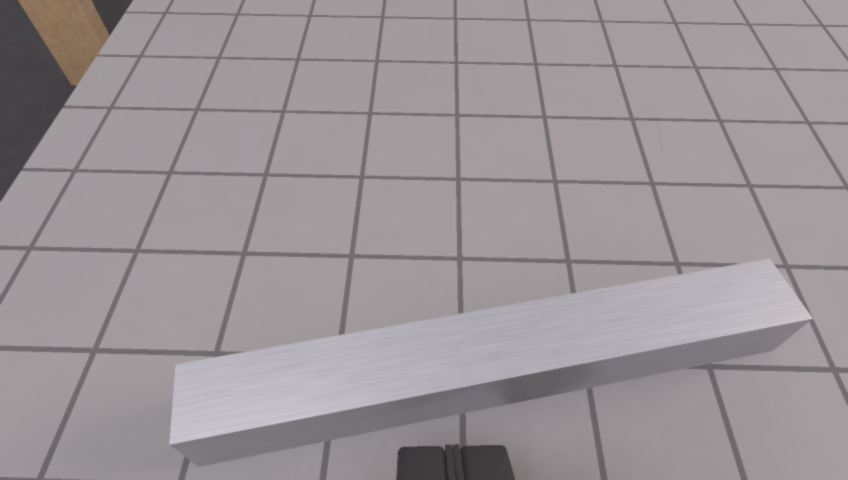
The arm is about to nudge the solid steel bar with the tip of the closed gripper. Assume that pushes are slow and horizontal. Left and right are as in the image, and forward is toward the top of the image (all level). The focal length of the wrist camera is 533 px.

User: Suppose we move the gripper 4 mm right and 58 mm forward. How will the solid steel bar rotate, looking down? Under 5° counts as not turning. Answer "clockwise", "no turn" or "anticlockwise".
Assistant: clockwise
